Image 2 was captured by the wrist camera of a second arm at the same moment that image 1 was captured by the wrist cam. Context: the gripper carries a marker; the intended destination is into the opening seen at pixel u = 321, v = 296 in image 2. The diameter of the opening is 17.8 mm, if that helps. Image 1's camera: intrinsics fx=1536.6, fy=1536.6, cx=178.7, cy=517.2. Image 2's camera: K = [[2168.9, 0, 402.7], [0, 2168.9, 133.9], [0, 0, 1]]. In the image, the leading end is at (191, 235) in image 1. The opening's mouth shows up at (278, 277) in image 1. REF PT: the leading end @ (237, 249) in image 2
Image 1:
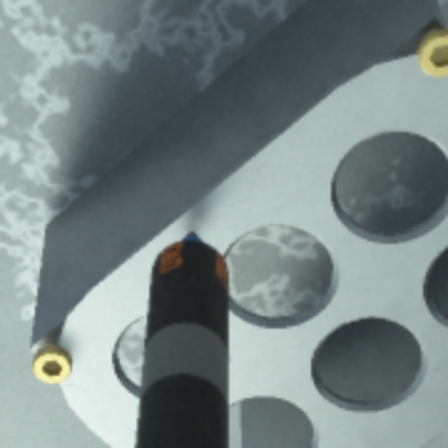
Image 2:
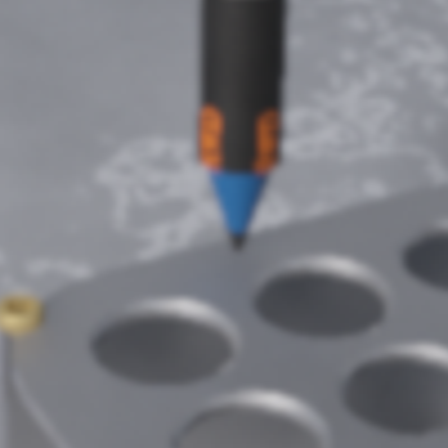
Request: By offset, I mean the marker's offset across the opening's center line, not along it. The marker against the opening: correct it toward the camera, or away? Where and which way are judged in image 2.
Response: toward the camera
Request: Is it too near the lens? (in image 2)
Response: No
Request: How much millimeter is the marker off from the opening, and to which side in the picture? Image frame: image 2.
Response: 11.7 mm to the left
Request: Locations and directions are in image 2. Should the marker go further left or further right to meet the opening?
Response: right
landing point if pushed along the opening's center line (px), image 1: (191, 234)
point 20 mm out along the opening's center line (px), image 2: (328, 167)
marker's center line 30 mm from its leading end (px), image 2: (243, 46)
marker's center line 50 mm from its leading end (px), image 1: (183, 401)
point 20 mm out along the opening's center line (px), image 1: (284, 349)
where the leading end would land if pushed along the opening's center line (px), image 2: (237, 250)
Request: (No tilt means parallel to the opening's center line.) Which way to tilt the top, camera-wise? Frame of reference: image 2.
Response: Toward the camera.
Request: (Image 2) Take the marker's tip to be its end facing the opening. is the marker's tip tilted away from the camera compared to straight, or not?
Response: no
